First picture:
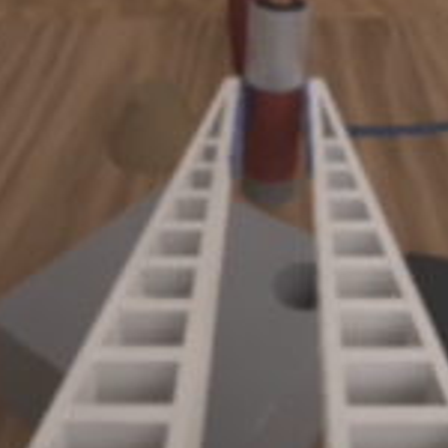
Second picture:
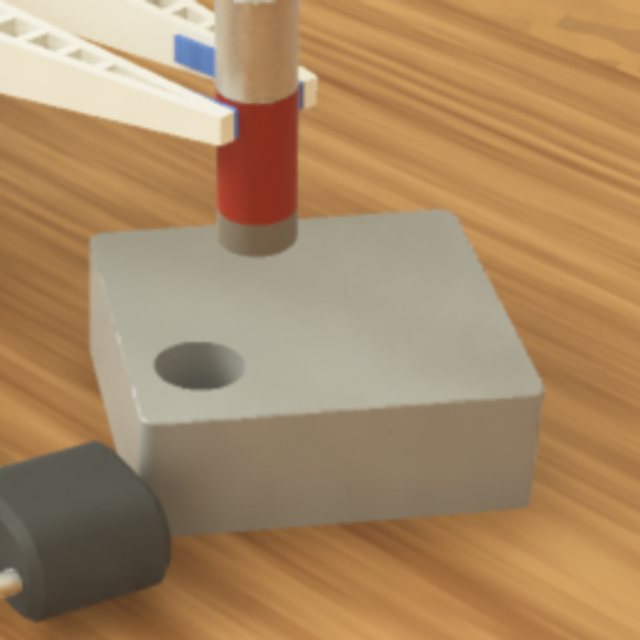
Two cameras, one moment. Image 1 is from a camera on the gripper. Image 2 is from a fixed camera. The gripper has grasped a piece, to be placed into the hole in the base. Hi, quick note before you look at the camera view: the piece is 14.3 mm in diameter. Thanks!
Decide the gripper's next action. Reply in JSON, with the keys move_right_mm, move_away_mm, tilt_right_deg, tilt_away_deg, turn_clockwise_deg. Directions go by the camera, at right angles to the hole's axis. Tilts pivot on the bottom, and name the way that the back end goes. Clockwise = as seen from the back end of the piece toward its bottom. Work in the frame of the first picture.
{"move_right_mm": 9.5, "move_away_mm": -3.9, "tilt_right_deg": -4, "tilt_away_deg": 0, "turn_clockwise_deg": 0}

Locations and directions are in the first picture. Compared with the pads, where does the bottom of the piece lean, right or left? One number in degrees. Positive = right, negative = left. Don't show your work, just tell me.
-4
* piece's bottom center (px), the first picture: (267, 190)
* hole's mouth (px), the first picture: (304, 285)
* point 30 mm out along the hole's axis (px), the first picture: (306, 181)
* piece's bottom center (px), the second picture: (257, 237)
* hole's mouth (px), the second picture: (199, 365)
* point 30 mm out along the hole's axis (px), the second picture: (204, 221)
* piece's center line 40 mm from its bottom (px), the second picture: (257, 35)
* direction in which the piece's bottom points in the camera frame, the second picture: [0.06, 0.78, 0.63]
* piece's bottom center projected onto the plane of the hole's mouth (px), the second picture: (251, 355)
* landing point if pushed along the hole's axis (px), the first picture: (267, 274)
